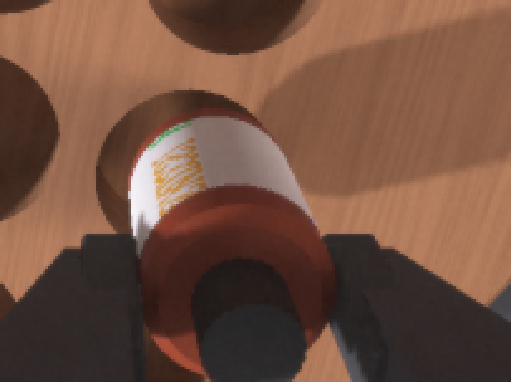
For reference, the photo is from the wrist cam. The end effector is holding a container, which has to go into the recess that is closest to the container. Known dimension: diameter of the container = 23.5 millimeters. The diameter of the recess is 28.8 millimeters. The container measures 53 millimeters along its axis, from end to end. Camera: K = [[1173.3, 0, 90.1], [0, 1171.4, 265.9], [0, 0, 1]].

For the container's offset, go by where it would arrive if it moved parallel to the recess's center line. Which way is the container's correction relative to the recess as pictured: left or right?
Left
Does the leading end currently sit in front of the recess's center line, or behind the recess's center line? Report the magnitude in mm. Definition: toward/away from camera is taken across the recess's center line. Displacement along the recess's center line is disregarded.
in front, 2.4 mm
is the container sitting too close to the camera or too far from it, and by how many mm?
too close to the camera, 2.4 mm
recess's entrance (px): (186, 178)
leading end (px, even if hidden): (207, 179)
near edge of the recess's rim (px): (166, 92)
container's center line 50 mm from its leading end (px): (249, 337)
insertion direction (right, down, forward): [0.00, -0.42, 0.91]
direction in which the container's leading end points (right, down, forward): [-0.01, -0.42, 0.91]
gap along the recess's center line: 8.5 mm
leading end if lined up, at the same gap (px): (190, 198)
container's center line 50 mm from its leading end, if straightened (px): (247, 338)
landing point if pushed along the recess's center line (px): (202, 159)
